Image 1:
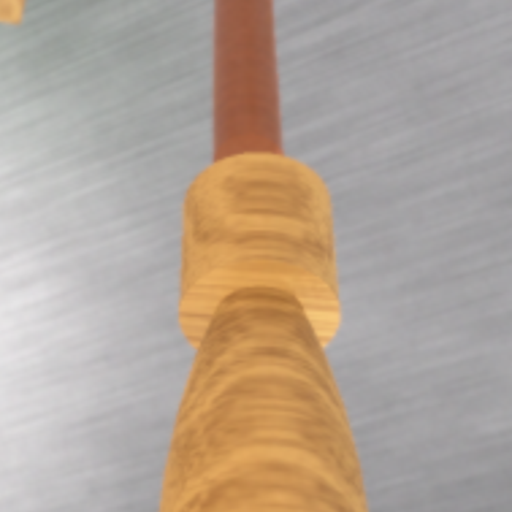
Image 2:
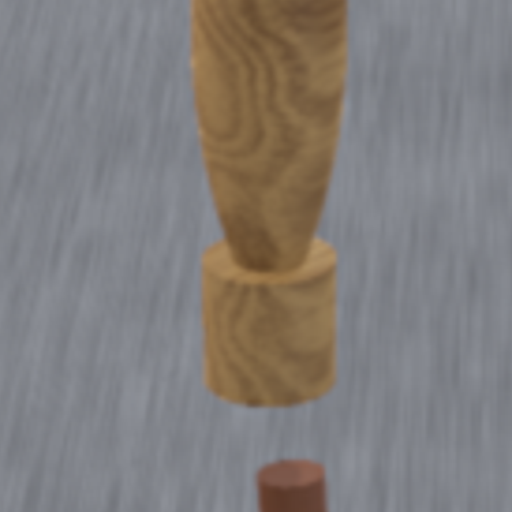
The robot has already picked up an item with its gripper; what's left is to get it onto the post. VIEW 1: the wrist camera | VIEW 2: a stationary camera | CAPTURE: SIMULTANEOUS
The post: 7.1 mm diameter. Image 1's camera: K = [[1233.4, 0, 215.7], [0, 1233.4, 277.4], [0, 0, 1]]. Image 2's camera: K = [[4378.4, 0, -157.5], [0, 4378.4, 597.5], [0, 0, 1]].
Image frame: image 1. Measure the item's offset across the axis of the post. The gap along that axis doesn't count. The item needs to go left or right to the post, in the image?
Left
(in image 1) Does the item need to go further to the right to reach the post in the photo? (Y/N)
N
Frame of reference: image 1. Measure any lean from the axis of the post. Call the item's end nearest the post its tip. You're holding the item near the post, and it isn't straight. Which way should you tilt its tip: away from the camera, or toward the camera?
away
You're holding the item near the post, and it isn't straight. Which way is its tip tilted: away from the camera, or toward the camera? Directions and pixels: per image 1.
toward
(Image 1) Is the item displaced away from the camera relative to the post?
No
